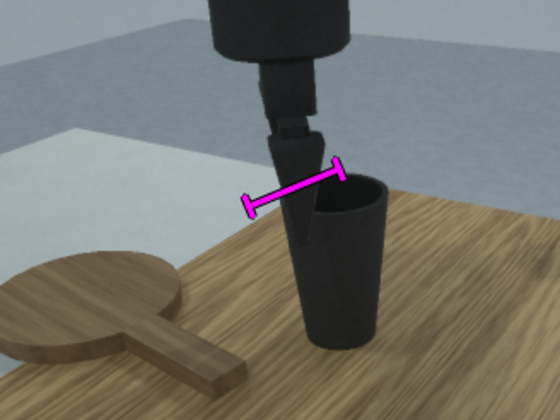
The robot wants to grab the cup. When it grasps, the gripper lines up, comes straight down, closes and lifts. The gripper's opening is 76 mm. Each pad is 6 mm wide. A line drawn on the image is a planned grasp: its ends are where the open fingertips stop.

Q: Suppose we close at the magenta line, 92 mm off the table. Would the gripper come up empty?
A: Yes
